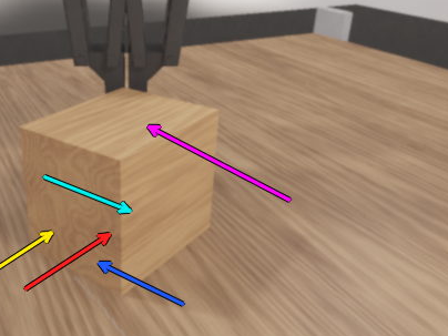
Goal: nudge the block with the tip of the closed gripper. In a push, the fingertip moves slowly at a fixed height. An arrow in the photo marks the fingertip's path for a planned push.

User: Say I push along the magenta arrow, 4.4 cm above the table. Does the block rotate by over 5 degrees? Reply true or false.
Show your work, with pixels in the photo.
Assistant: The push goes from [289, 199] to [149, 126].
In the photo, it goes mostly left.
The center of mass is at [122, 181]. Projected to the push's height, it's at [122, 147].
The push's line passes above the center of mass.
Pushing left, above the center of mass, turns it counterclockwise.
Answer: true
